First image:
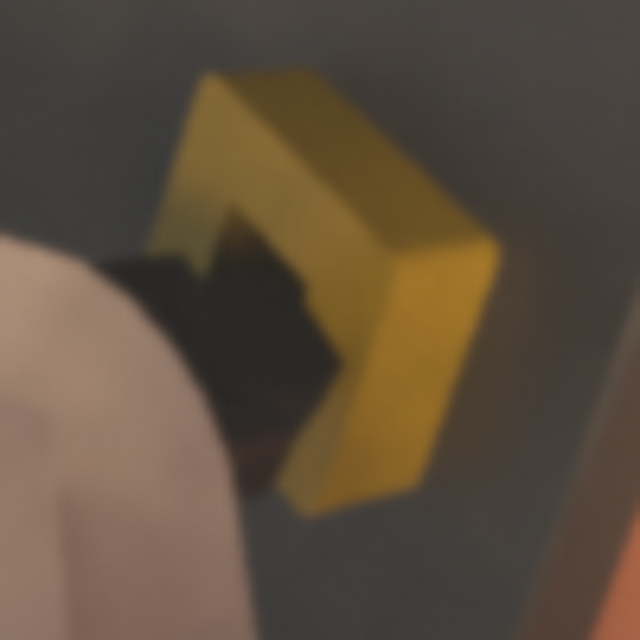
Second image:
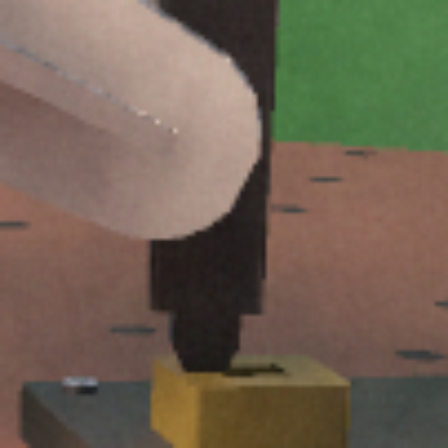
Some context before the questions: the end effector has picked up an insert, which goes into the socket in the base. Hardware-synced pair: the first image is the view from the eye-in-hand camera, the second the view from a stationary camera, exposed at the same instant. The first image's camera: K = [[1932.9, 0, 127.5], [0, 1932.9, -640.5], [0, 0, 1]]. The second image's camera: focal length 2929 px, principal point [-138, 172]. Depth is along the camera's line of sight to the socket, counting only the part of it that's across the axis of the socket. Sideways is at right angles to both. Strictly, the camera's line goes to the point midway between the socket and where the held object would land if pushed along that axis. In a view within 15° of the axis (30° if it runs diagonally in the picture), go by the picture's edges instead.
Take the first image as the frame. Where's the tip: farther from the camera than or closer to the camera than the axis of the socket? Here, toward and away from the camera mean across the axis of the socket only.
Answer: Closer
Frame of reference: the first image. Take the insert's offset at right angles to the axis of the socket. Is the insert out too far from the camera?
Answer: No
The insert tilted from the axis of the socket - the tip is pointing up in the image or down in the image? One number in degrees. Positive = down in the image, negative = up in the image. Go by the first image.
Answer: 0
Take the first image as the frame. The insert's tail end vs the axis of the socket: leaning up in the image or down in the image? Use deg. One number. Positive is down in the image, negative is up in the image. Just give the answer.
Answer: 0
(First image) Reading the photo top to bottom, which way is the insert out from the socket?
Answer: Toward the bottom
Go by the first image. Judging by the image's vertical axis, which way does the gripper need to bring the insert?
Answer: Up
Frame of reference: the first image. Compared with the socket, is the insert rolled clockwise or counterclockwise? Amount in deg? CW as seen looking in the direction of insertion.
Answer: 11° clockwise
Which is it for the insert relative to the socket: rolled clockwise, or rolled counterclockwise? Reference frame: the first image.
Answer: Clockwise
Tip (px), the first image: [313, 349]
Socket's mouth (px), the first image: [255, 283]
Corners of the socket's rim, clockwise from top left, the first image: [231, 198], [310, 285], [281, 372], [203, 281]
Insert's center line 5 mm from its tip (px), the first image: [240, 364]
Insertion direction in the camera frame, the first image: [0.80, 0.15, 0.59]
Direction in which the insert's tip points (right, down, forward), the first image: [0.80, 0.15, 0.59]
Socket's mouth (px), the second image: [250, 370]
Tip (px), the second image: [202, 370]
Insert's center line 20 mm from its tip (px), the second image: [210, 181]
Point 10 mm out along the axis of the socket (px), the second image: [255, 277]
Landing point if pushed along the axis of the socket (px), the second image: [202, 371]
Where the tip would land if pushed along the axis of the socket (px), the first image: [315, 349]
